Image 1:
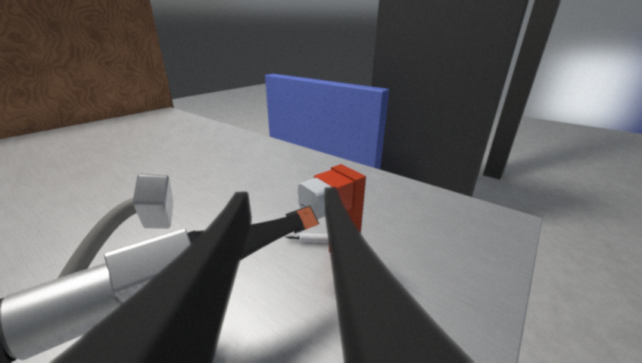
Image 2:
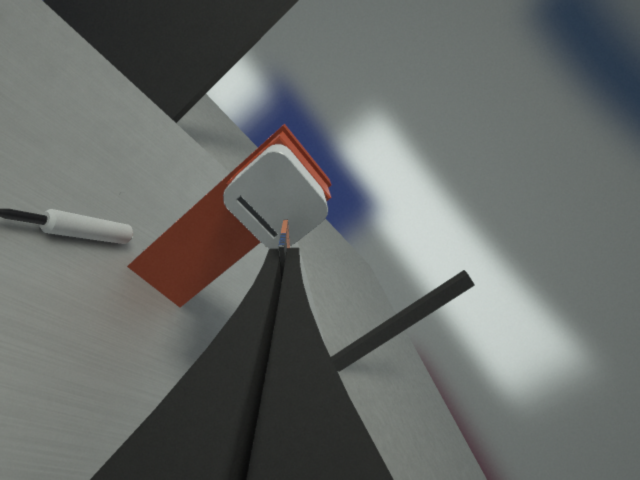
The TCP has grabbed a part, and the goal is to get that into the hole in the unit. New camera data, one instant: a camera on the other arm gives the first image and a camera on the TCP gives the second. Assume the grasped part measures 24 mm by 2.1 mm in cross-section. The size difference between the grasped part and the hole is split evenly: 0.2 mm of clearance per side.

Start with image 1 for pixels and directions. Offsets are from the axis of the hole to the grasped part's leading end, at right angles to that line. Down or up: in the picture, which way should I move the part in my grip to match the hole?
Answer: up

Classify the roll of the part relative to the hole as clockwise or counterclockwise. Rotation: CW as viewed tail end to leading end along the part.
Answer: clockwise

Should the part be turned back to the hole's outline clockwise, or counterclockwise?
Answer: counterclockwise

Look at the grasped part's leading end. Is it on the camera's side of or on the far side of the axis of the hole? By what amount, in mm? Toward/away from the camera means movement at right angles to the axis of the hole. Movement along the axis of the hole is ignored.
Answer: camera's side, 15 mm

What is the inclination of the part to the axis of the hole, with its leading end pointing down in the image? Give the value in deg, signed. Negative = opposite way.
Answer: +2

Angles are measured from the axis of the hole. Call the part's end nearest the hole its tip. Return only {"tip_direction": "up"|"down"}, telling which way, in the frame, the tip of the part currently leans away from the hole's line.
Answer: {"tip_direction": "down"}

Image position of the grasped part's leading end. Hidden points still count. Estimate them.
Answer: (314, 214)

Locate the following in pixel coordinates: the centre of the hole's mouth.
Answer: (307, 209)

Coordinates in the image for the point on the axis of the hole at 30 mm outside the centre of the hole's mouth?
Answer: (285, 217)

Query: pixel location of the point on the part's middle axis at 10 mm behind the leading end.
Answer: (307, 217)

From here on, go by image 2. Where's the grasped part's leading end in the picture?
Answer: (287, 243)

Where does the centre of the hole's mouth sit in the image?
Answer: (257, 217)

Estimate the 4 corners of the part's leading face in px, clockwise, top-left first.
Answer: (283, 219), (288, 219), (291, 266), (287, 266)

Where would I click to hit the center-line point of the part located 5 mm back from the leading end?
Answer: (287, 247)

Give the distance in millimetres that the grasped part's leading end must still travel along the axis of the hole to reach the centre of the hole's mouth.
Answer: 3 mm

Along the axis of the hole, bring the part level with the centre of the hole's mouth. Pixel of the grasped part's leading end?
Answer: (287, 241)

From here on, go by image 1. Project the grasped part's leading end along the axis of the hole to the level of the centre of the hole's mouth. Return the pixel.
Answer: (316, 213)
